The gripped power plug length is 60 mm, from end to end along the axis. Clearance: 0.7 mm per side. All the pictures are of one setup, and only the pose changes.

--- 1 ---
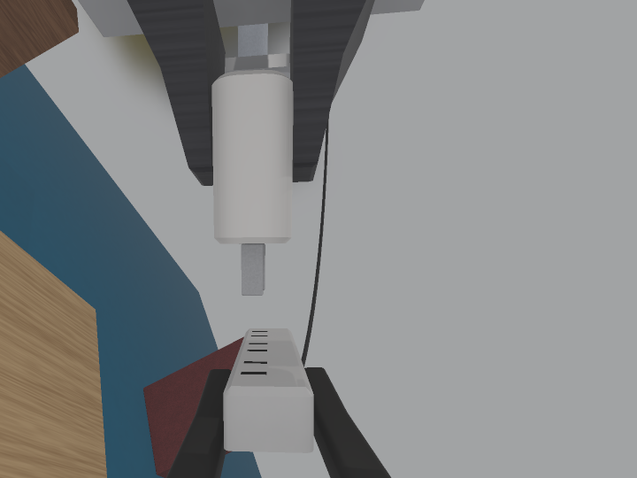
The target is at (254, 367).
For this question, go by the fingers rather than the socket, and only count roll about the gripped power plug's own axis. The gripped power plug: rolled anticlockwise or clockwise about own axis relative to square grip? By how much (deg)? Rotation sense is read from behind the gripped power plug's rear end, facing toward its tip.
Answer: 0°

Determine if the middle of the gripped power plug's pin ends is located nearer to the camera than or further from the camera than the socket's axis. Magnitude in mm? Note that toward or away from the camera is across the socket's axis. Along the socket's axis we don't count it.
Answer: further, 1.9 mm

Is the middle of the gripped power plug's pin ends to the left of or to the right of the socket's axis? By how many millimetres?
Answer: left, 0.1 mm

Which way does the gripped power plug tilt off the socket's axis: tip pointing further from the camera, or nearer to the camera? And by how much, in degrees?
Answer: further, 4°

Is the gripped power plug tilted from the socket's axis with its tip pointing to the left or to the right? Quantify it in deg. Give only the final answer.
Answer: 0°
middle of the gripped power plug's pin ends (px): (253, 292)
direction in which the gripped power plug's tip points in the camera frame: [0.00, 0.99, 0.13]

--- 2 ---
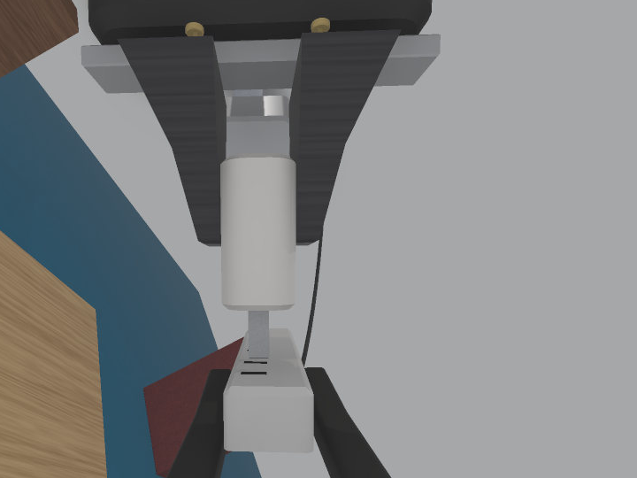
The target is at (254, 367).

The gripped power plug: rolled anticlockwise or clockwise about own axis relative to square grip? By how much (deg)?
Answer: 0°

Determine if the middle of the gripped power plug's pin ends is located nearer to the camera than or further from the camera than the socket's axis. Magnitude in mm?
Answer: further, 4.8 mm

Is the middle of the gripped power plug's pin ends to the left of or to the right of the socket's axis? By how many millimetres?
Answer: right, 1.4 mm

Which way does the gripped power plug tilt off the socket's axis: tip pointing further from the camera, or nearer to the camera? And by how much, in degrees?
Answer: 0°

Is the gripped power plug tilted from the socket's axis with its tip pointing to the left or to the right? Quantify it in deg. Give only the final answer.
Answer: 0°
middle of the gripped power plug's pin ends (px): (258, 353)
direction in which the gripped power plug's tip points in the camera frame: [0.01, 1.00, 0.07]

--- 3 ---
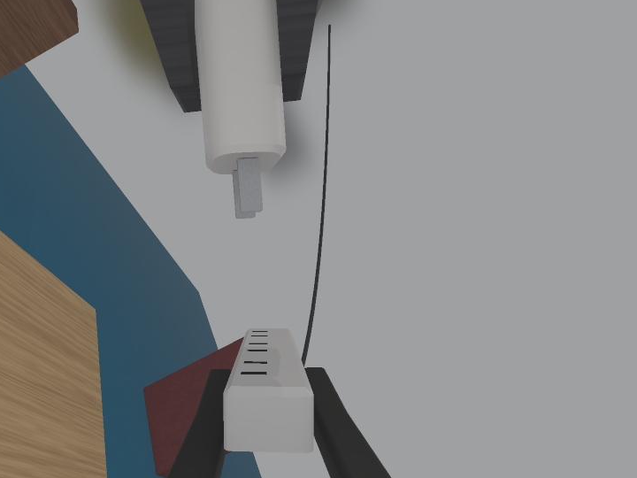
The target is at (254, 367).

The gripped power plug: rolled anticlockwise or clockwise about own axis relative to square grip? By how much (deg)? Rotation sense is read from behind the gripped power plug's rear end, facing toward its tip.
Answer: anticlockwise, 12°

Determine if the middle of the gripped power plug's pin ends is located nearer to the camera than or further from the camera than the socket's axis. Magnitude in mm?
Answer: further, 0.3 mm

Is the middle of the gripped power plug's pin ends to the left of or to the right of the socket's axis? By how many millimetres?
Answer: left, 1.5 mm

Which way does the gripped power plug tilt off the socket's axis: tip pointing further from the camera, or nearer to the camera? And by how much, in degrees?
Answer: further, 1°

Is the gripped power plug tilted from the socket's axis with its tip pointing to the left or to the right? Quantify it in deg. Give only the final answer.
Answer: right, 4°
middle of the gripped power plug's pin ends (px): (248, 215)
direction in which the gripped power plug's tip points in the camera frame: [0.08, 0.99, 0.08]

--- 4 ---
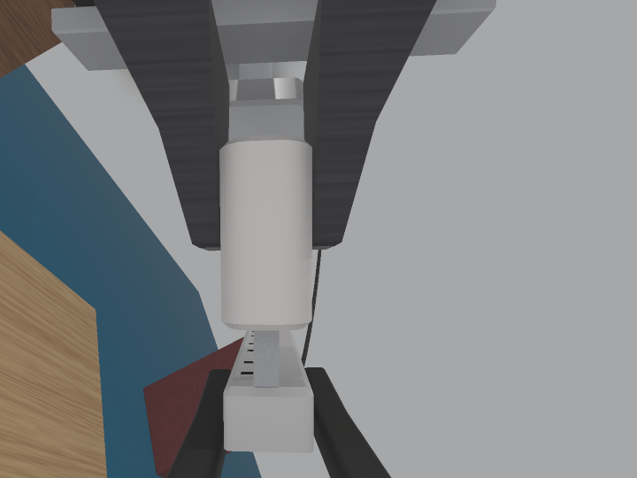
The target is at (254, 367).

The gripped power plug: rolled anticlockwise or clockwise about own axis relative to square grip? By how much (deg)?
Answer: 0°

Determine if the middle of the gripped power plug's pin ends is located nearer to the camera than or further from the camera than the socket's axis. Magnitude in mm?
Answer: nearer, 15.9 mm

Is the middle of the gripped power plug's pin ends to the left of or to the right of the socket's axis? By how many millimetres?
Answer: right, 3.5 mm

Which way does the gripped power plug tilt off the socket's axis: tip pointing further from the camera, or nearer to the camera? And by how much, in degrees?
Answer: 0°

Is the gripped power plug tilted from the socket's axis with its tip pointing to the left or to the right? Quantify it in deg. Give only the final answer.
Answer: 0°
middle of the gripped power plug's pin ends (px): (266, 379)
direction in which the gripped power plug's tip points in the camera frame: [0.01, 1.00, 0.07]

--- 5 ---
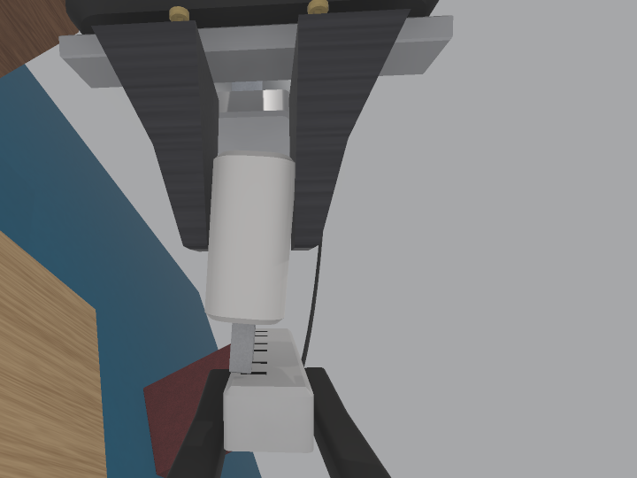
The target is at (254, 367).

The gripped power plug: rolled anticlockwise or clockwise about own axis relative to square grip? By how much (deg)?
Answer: 0°

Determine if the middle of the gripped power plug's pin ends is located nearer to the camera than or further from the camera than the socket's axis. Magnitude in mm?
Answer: nearer, 3.4 mm

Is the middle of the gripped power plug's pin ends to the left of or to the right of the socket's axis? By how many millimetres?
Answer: left, 3.9 mm

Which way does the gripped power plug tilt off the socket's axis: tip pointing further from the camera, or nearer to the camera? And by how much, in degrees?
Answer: further, 2°

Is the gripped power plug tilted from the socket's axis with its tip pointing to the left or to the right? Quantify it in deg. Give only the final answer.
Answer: left, 4°
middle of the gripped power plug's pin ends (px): (241, 366)
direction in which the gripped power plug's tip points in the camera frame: [-0.07, 0.99, 0.11]
